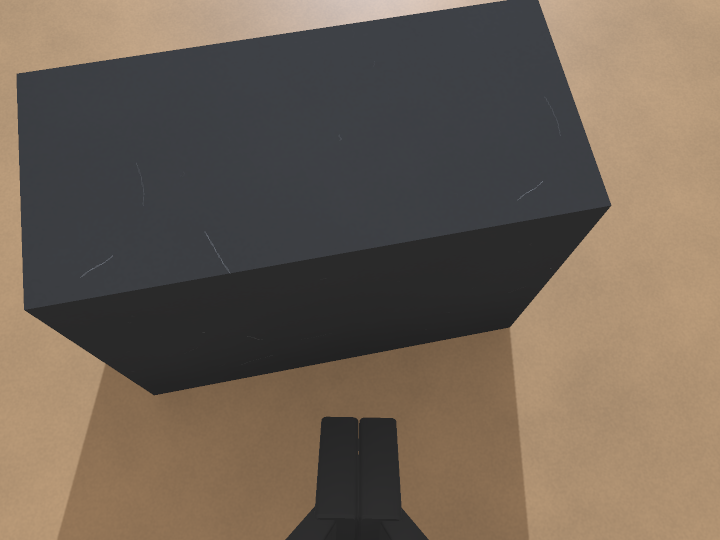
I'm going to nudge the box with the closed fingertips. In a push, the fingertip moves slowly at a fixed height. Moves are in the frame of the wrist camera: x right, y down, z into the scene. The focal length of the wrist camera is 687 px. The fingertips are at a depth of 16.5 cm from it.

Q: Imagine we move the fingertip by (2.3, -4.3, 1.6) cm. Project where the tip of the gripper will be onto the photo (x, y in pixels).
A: (446, 270)

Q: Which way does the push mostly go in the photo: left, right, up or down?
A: up

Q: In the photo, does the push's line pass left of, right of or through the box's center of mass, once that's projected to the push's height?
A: Right of it

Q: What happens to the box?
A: It slides, and turns counterclockwise by about 25° (seen from above).

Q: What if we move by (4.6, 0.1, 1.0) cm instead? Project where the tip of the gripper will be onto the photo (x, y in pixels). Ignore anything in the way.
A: (536, 443)
